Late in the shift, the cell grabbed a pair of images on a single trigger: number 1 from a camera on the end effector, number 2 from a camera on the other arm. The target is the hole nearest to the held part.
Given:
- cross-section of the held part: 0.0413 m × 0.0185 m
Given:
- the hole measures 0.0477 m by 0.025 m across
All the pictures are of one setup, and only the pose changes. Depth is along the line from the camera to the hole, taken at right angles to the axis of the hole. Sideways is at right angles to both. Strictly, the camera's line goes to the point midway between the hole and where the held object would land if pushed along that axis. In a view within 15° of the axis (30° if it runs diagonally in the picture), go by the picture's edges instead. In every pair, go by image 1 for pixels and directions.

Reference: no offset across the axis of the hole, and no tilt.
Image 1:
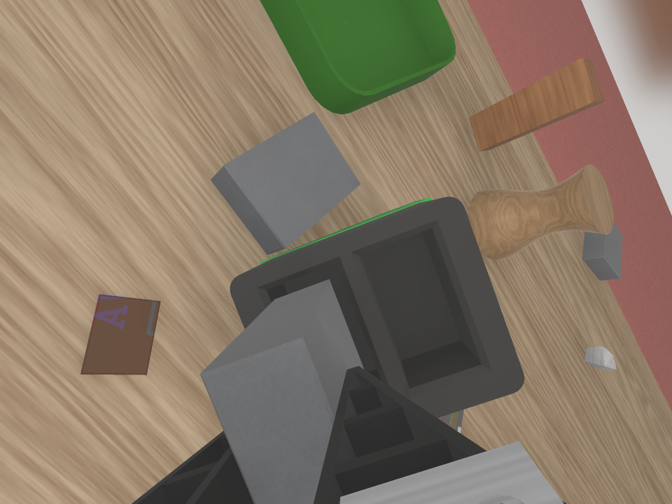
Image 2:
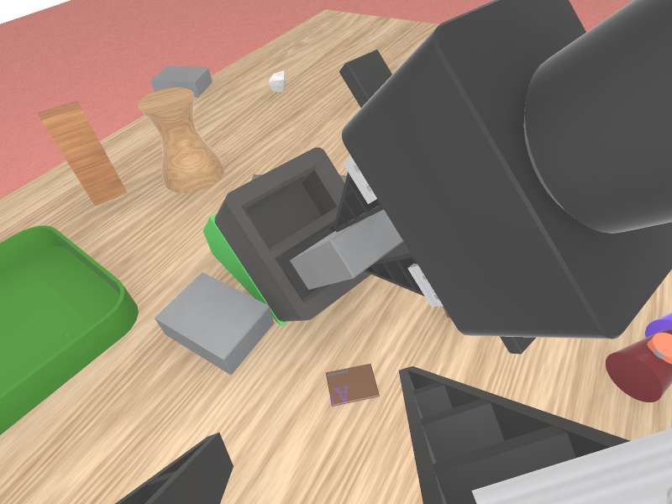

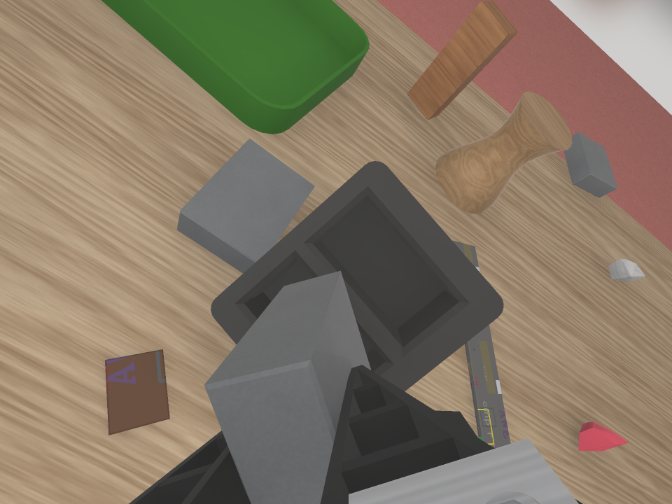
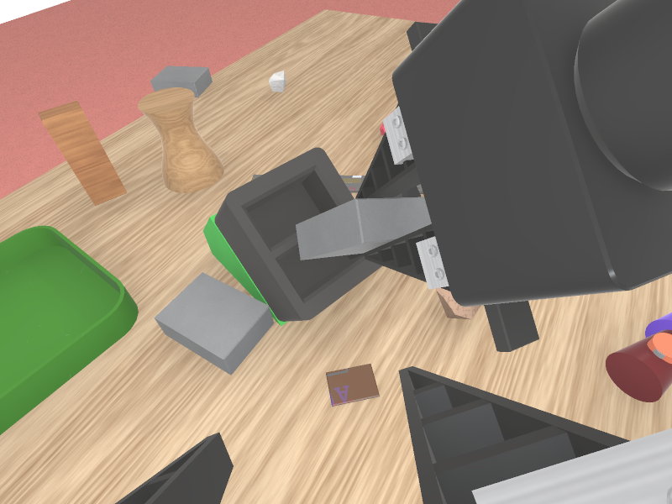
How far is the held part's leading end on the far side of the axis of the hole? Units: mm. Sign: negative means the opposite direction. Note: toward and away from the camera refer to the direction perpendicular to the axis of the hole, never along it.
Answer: -4.3

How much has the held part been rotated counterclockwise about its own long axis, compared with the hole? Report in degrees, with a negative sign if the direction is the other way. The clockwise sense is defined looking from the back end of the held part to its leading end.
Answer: -25

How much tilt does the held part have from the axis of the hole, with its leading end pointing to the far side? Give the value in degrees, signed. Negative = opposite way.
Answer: -7
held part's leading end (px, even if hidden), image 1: (331, 338)
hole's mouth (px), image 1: (313, 333)
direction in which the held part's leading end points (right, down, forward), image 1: [0.10, -0.19, 0.98]
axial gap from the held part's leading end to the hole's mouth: 9.4 mm

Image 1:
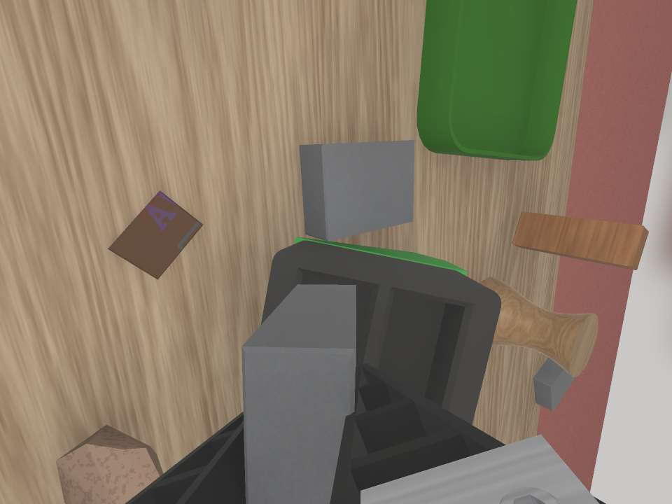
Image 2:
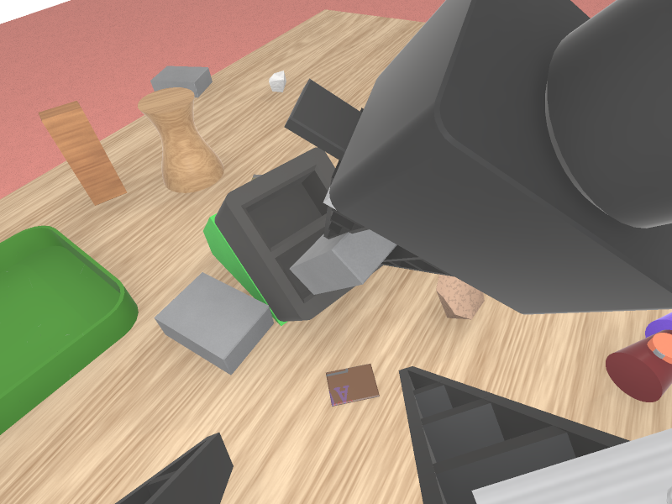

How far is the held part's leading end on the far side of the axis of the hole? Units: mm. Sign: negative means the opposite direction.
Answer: -4.3

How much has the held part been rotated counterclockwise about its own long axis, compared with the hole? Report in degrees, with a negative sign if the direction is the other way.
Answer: 11

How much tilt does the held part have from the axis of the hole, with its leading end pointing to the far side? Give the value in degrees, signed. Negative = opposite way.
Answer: 0
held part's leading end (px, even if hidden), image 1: (327, 347)
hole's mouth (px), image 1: (324, 346)
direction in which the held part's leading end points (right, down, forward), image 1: [0.06, -0.09, 0.99]
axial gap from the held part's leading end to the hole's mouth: 11.5 mm

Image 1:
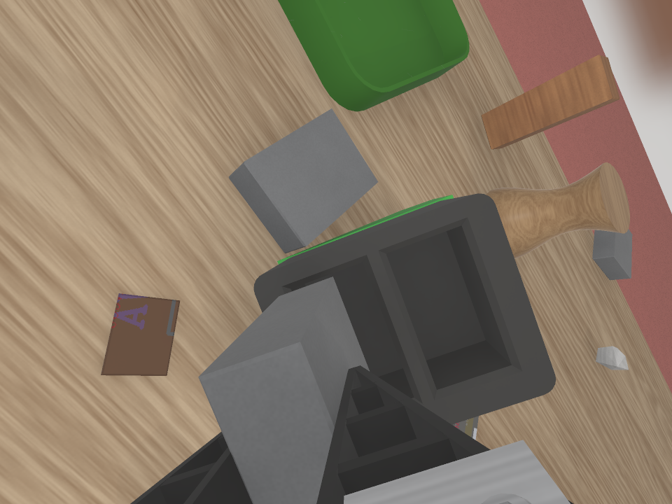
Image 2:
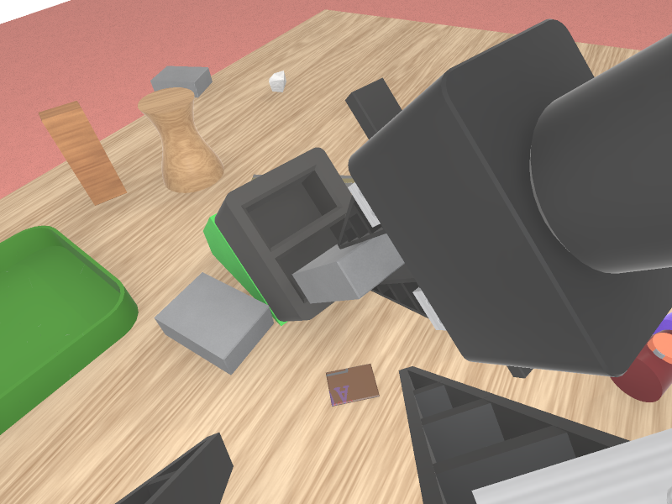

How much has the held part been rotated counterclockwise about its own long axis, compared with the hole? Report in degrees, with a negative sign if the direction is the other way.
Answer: 0

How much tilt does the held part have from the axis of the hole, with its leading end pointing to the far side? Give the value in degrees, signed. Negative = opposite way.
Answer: -2
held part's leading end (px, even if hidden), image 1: (329, 345)
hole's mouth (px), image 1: (352, 345)
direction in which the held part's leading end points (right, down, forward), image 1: [0.09, -0.12, 0.99]
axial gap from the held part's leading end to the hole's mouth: 0.8 mm
